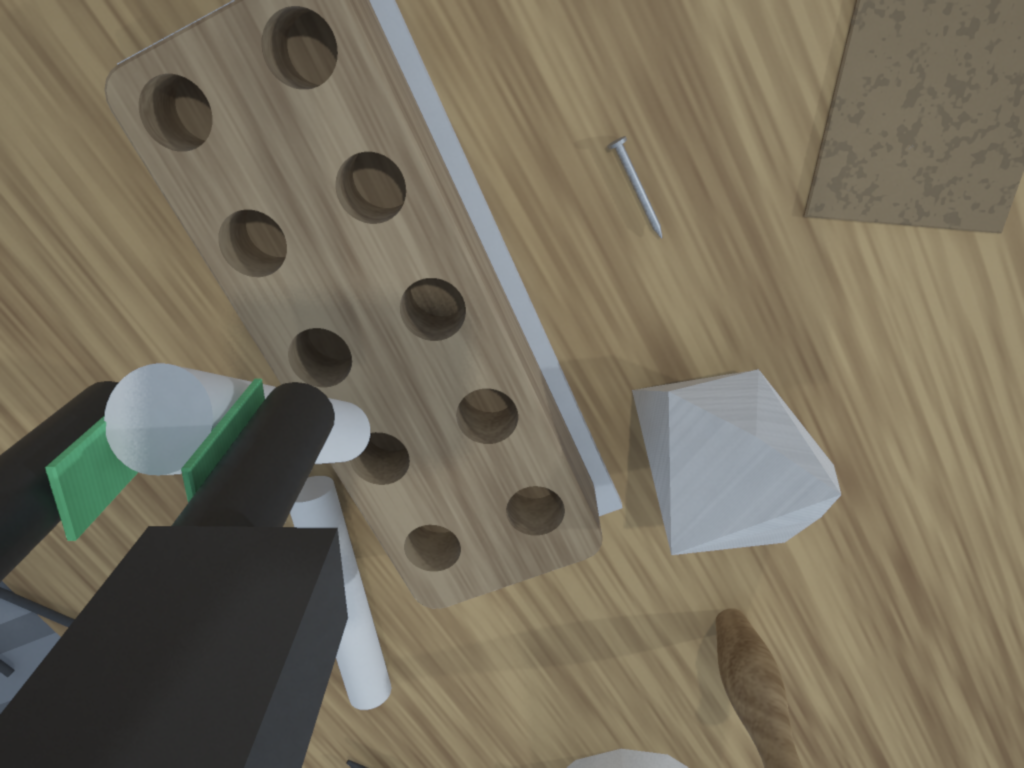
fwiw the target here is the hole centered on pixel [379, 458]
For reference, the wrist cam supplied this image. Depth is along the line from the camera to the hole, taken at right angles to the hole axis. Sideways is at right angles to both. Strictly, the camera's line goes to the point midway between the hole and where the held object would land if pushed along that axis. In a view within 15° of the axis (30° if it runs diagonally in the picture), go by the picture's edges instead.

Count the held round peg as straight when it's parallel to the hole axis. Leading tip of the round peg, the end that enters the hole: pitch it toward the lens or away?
Toward the lens

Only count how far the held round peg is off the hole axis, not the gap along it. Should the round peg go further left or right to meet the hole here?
right

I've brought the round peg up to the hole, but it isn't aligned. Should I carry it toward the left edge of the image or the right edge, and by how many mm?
The right edge, 13 mm

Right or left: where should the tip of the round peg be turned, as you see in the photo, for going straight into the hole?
left

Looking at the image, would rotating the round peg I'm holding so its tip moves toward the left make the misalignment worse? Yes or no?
No

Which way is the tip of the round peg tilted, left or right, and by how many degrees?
Right, 14 degrees

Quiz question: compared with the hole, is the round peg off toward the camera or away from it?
Toward it

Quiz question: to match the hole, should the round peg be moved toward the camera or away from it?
Away from it

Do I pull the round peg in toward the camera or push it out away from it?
Push it out away from the camera, 10 mm.
